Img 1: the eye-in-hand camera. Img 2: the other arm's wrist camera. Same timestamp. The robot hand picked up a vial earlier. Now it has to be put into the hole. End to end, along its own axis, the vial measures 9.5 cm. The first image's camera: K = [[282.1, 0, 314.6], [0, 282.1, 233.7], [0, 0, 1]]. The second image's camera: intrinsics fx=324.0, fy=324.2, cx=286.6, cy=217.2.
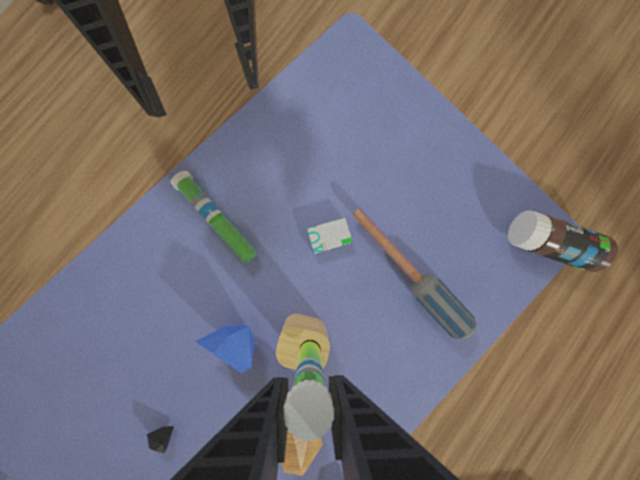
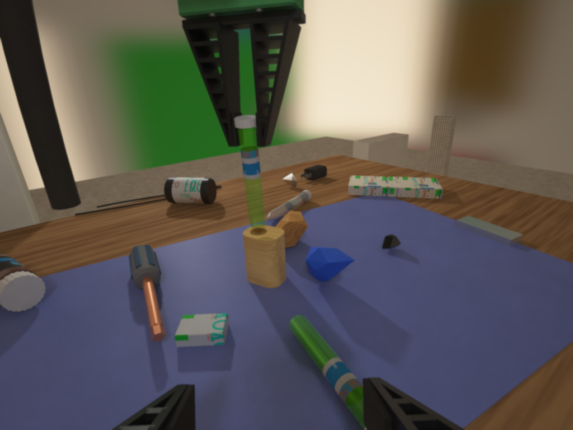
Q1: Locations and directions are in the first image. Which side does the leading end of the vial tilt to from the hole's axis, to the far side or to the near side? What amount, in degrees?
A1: Far side, 6°
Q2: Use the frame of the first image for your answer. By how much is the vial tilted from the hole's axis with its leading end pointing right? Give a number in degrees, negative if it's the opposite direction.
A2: 0
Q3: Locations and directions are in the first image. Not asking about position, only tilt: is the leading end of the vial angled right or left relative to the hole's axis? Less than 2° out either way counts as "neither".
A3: neither
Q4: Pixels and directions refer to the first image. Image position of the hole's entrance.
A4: x=310, y=350
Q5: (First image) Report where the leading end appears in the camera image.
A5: x=309, y=352
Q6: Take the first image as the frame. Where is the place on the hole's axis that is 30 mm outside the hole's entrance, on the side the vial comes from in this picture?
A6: x=310, y=366
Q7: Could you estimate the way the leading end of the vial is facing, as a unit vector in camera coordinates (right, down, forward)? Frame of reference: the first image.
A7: [-0.01, 0.19, 0.98]
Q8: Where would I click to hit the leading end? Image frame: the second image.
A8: x=257, y=224
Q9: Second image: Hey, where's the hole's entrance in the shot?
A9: x=258, y=231
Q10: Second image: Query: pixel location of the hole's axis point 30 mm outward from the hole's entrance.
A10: x=256, y=200
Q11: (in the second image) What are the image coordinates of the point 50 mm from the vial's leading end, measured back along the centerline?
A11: x=251, y=172
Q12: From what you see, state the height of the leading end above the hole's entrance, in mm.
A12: 8 mm
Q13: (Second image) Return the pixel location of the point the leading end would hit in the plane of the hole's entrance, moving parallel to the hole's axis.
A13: x=258, y=232
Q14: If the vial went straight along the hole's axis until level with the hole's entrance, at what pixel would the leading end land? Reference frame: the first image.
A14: x=309, y=348
